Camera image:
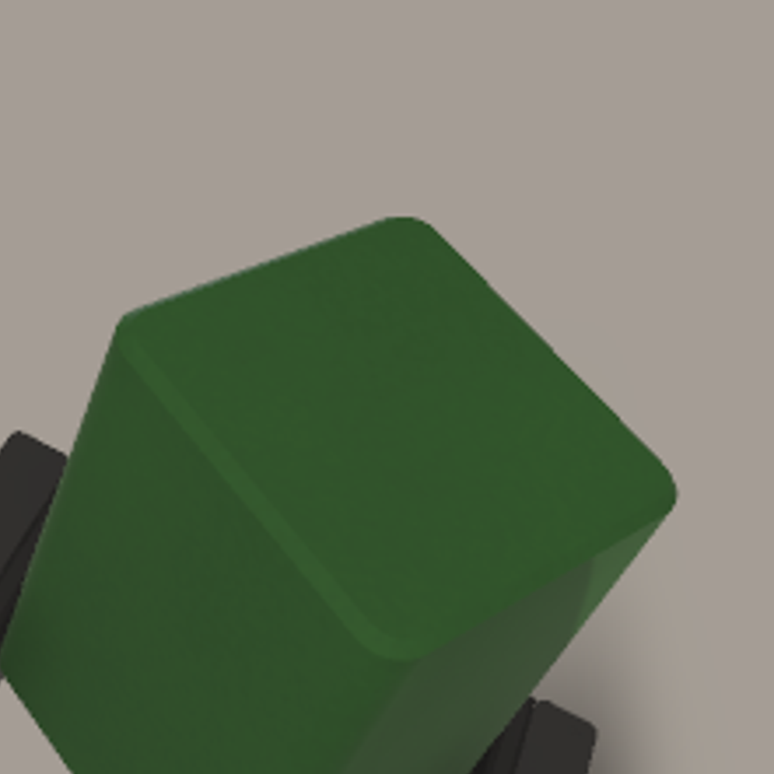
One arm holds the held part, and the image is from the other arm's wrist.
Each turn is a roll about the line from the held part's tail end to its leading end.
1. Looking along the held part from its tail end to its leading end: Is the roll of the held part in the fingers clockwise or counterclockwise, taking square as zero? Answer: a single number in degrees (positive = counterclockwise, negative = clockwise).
30
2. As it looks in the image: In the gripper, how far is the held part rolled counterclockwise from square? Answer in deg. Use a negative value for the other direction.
-30
